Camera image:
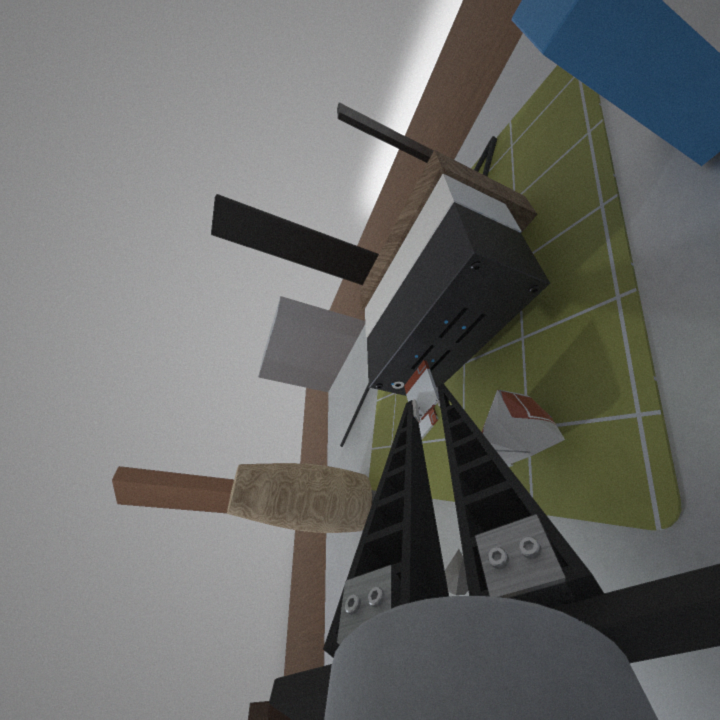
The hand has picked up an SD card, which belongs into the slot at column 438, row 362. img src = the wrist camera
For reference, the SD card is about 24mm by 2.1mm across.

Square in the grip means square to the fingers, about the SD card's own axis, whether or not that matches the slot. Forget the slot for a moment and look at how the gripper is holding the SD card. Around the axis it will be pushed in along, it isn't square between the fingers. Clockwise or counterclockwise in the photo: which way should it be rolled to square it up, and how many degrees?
clockwise, 30.3 degrees

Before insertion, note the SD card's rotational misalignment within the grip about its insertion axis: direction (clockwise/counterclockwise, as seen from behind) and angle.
Counterclockwise, 30.3°

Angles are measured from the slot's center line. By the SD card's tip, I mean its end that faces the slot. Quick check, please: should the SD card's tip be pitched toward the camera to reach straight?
Yes

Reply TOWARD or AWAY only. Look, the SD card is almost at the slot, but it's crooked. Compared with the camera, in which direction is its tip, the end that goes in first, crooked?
AWAY

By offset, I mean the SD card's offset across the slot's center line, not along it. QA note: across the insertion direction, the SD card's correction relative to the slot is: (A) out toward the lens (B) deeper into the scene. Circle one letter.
A

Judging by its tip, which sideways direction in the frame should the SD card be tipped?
Right

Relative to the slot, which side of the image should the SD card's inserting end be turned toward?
Right

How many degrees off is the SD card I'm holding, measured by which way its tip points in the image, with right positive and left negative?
-6.2°

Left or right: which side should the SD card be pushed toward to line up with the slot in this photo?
right
